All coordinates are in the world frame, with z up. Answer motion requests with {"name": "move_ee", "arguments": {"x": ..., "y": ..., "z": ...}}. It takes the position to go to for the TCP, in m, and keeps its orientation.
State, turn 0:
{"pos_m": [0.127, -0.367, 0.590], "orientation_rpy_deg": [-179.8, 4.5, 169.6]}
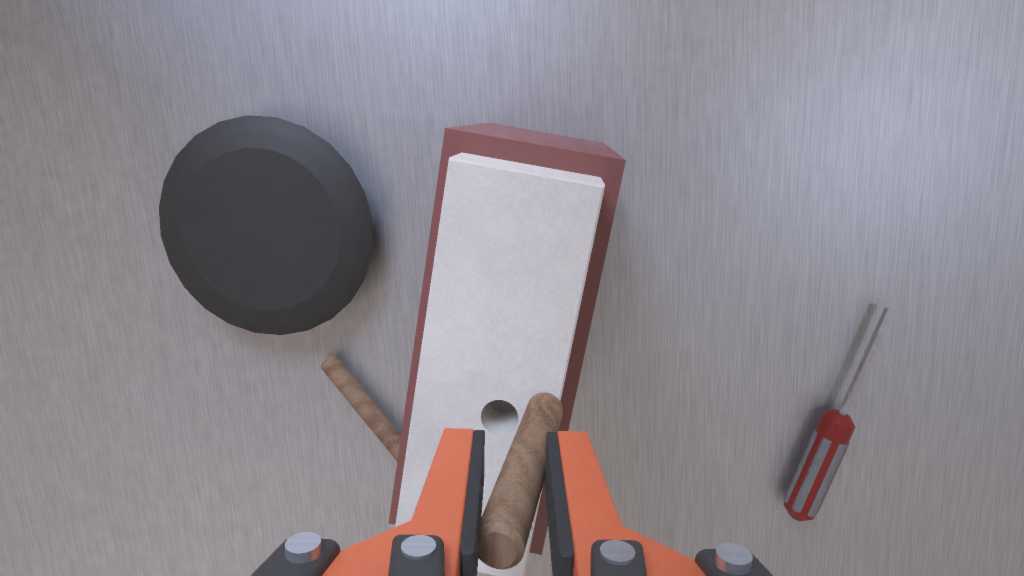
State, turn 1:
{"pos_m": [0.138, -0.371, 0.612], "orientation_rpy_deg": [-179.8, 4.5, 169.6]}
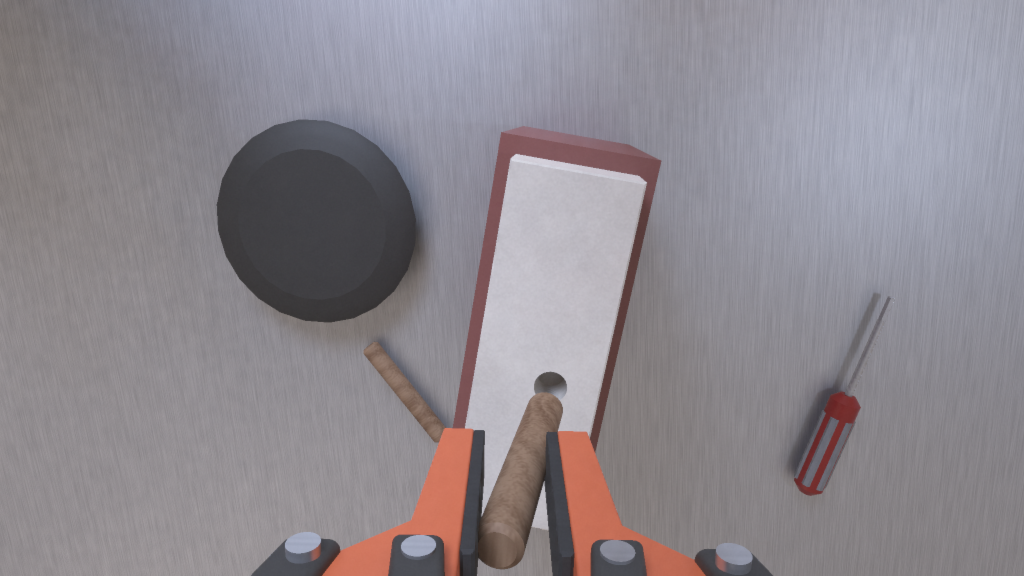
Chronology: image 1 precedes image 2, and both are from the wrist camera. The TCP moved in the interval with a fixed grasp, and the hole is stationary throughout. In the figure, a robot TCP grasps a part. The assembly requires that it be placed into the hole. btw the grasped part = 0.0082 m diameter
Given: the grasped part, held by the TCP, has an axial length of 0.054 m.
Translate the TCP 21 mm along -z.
{"name": "move_ee", "arguments": {"x": 0.138, "y": -0.371, "z": 0.591}}
